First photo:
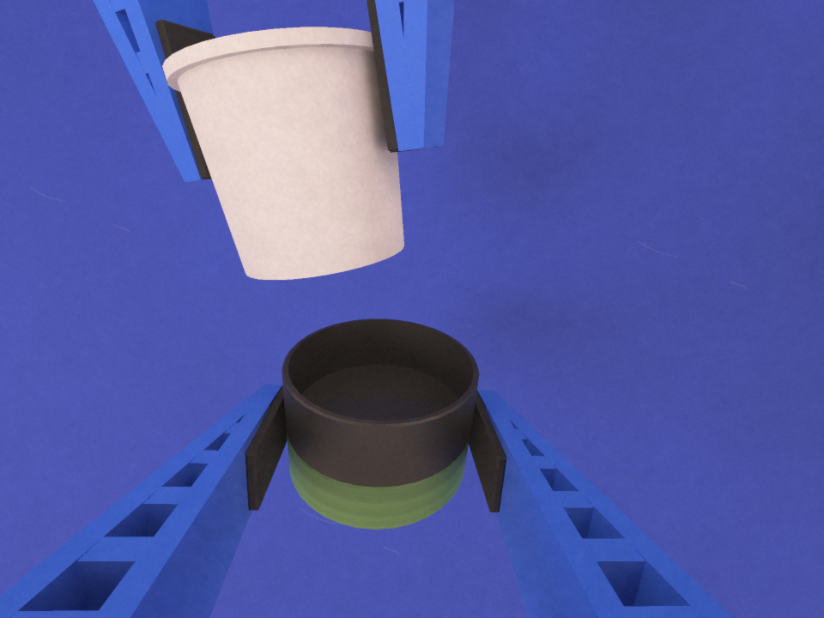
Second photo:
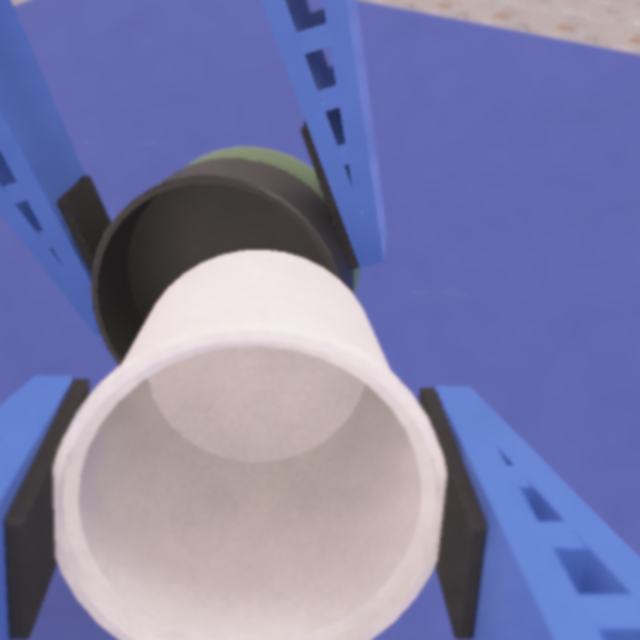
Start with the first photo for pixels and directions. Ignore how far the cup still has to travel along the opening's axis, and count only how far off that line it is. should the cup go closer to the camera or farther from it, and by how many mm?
closer to the camera, 4.2 mm
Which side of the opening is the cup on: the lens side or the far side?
the far side
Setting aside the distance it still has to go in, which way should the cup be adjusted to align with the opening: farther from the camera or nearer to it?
Nearer
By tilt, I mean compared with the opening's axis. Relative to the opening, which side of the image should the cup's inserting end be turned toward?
Left
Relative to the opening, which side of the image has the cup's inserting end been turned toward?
Right
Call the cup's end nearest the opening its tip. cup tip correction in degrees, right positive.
-11
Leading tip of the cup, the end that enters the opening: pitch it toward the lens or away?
Away
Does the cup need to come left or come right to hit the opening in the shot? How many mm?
Right, 12.1 mm
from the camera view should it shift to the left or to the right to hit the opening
to the right
